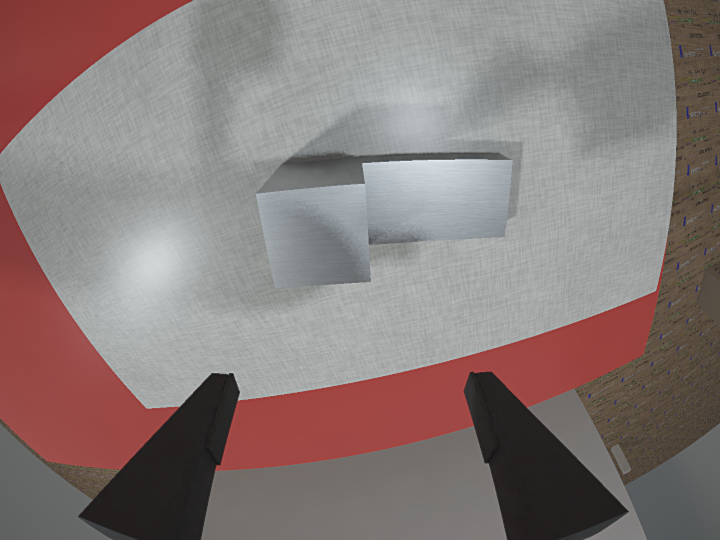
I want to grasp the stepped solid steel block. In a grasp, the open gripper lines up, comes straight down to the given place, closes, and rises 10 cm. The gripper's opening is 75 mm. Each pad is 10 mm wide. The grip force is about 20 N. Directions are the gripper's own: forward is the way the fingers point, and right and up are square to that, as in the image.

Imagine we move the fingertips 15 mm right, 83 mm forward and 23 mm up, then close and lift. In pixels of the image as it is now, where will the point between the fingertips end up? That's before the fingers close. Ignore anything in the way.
[381, 219]

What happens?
A finger hits the stepped solid steel block on the way in.

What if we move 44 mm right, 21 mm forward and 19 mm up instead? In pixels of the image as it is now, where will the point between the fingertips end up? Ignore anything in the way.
[479, 297]

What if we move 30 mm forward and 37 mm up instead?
[351, 236]

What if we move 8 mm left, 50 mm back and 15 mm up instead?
[314, 524]

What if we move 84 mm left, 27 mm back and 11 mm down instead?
[108, 444]

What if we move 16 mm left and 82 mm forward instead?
[320, 260]

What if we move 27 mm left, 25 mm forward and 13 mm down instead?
[285, 358]

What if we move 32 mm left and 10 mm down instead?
[259, 401]
